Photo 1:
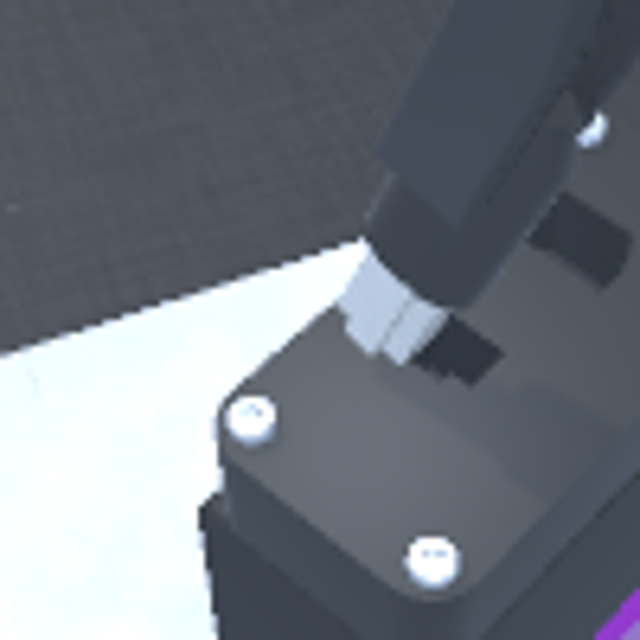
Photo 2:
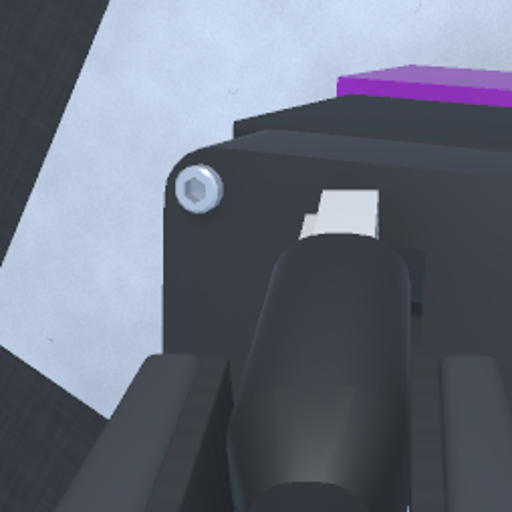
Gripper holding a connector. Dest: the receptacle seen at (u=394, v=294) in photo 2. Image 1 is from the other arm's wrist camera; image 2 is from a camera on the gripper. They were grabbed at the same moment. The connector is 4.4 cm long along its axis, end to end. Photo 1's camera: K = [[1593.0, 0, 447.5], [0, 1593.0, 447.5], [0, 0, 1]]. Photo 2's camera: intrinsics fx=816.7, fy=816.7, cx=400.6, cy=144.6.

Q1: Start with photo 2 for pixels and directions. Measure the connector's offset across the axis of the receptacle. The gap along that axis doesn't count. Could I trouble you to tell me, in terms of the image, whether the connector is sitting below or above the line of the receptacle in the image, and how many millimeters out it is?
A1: Above, 8.1 mm
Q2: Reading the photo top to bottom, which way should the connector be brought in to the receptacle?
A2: Toward the bottom
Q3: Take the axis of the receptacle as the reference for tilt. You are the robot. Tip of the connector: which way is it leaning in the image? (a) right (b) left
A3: b
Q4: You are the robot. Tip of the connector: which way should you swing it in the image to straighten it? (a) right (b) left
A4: a
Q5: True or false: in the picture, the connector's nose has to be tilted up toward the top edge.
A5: False
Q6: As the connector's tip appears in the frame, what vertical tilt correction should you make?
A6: Tip tilted down
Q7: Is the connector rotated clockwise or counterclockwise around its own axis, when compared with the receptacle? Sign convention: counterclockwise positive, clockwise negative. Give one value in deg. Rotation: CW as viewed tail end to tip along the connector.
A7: 1
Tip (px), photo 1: (382, 324)
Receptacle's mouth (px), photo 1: (452, 343)
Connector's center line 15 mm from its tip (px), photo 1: (427, 254)
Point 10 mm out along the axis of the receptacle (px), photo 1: (457, 297)
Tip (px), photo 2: (351, 232)
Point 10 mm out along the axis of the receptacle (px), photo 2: (370, 321)
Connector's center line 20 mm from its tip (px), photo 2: (338, 331)
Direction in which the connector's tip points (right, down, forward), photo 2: [0.01, -0.39, 0.92]
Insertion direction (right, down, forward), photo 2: [0.26, -0.13, 0.96]
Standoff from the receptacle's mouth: 2.3 mm
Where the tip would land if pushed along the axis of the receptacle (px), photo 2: (357, 228)
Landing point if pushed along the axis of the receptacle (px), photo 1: (381, 334)
